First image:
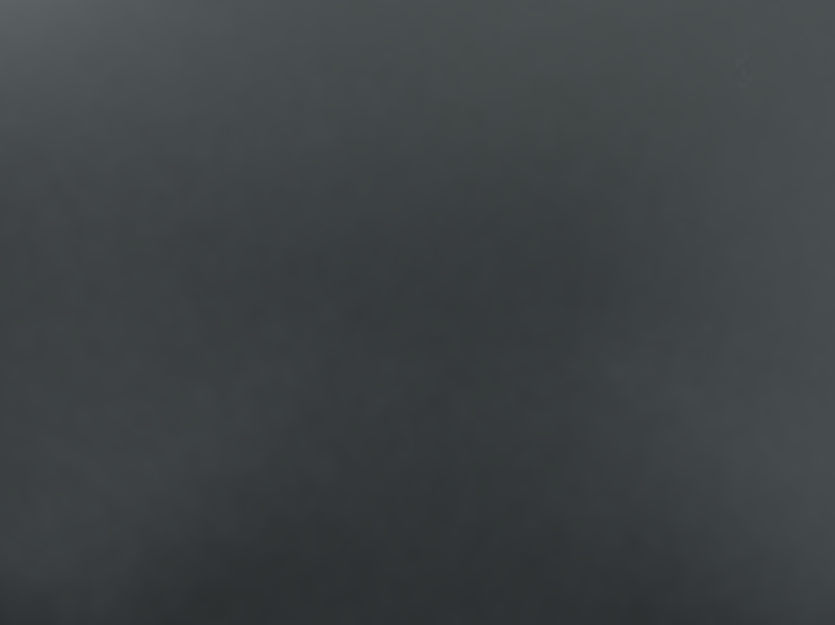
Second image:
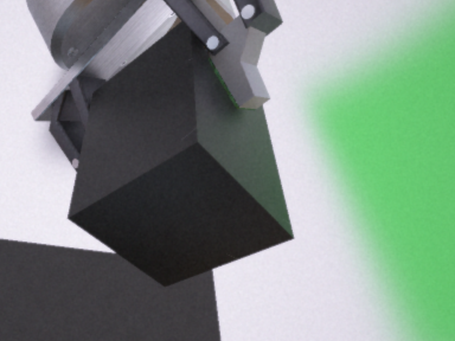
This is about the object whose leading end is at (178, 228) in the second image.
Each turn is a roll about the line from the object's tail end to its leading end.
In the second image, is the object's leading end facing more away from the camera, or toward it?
toward
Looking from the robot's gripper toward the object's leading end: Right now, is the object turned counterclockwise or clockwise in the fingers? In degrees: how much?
counterclockwise, 6°
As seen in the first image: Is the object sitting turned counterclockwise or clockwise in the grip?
counterclockwise
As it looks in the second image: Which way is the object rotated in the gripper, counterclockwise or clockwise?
clockwise
